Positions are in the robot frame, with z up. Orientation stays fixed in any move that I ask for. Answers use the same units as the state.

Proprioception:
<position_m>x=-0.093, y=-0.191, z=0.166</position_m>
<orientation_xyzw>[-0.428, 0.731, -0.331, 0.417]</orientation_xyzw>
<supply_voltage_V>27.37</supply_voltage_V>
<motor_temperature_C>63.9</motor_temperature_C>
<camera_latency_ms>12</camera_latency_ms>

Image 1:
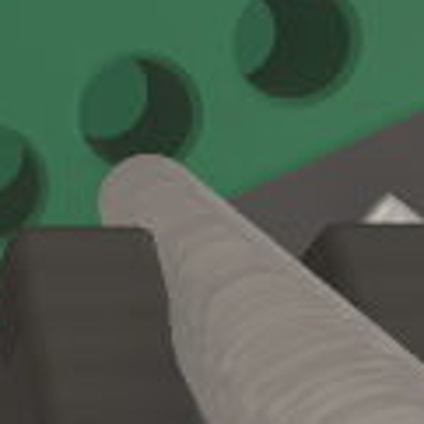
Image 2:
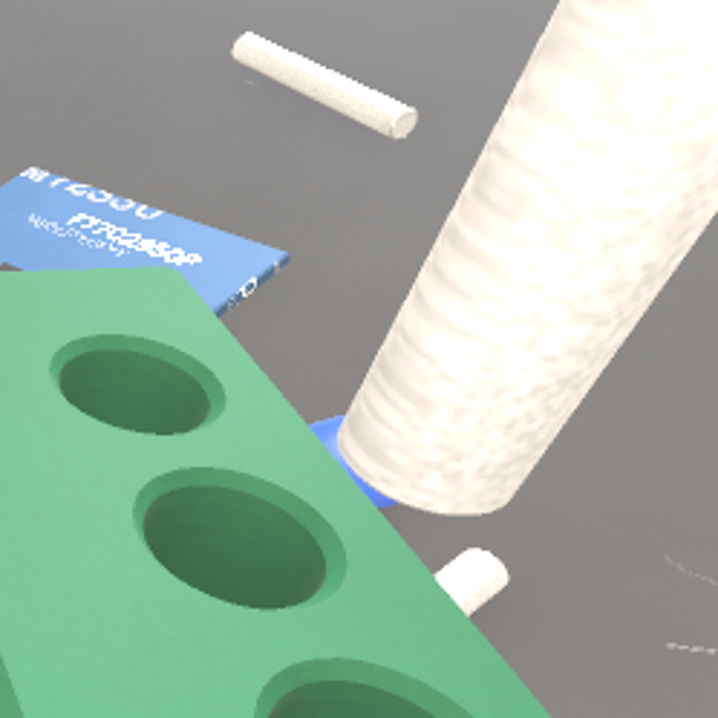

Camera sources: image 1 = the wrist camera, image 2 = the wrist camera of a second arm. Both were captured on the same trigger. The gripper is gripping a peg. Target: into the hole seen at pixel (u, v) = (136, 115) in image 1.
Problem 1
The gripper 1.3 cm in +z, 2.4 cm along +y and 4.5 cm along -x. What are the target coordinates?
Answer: x=-0.138, y=-0.167, z=0.179
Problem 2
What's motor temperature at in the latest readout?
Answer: 63.9 C
